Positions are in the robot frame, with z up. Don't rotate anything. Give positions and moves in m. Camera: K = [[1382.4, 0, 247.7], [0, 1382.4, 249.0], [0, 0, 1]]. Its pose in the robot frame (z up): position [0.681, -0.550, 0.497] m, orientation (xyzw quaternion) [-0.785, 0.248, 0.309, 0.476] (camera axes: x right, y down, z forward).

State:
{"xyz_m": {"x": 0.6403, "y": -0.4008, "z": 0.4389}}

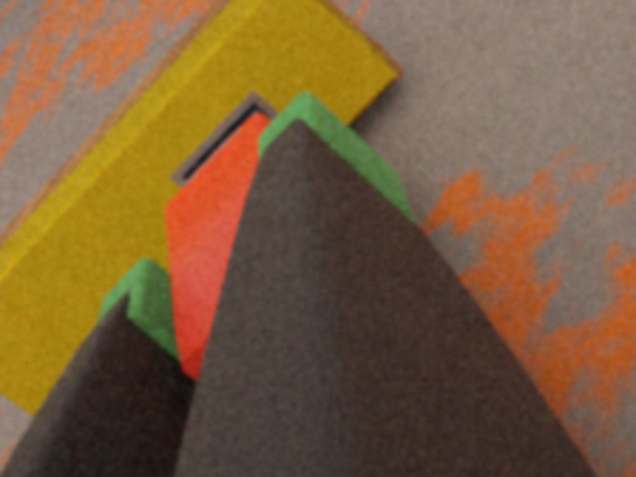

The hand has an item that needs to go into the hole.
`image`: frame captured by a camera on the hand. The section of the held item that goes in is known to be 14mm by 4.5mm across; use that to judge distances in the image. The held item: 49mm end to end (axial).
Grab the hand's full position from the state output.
{"x": 0.6403, "y": -0.4008, "z": 0.4389}
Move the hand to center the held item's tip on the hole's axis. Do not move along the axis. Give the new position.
{"x": 0.6403, "y": -0.4008, "z": 0.4389}
